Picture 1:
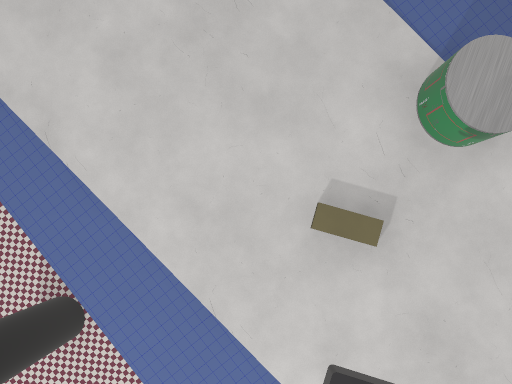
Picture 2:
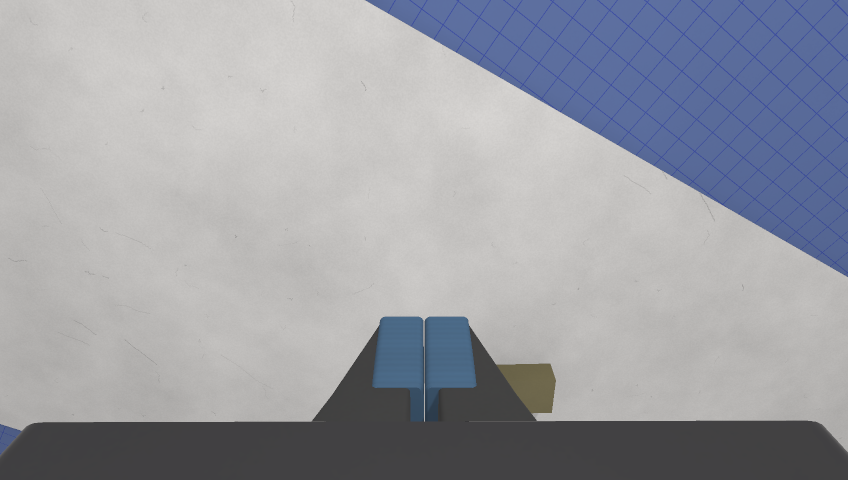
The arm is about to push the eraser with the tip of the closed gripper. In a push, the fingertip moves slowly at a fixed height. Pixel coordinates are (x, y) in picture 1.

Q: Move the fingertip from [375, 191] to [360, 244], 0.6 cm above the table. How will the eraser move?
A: It slides, and turns clockwise by about 50° (seen from above).
